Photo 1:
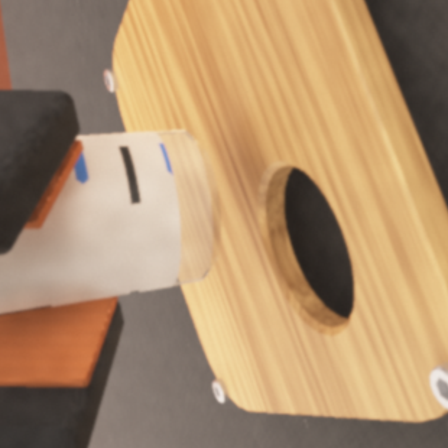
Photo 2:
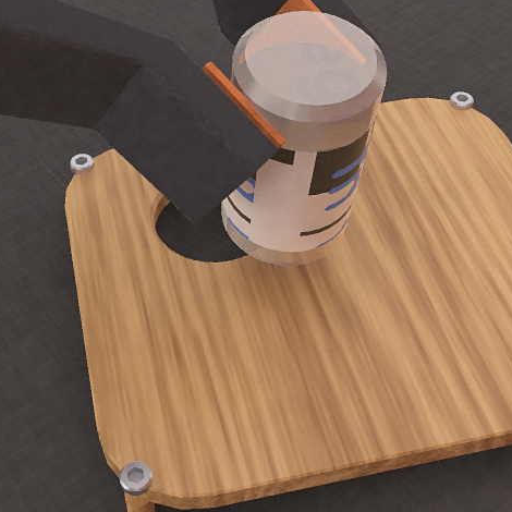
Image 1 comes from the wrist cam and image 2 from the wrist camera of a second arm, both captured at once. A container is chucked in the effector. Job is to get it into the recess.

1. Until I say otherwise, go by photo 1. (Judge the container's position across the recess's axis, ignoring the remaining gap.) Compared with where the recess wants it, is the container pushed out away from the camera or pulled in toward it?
Pushed out

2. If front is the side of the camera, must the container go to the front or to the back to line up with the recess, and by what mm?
To the front, 13.2 mm.

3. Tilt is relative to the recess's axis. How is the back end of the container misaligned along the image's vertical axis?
Tilted up

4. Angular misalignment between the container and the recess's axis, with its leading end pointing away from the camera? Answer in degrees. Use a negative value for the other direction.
-2.2

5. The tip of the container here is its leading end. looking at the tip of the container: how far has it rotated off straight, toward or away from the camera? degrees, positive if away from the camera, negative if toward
-2.2°
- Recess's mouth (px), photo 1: (301, 249)
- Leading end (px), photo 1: (200, 204)
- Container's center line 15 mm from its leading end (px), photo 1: (110, 215)
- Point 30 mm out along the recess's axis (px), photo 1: (119, 314)
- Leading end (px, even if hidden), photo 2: (283, 217)
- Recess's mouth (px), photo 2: (214, 213)
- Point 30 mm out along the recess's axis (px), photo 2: (211, 109)
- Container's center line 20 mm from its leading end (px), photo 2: (293, 157)
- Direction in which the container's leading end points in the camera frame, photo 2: [-0.01, 0.60, 0.80]
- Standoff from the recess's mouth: 9.3 mm
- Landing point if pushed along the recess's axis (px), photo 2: (281, 247)
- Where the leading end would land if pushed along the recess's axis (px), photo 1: (248, 190)
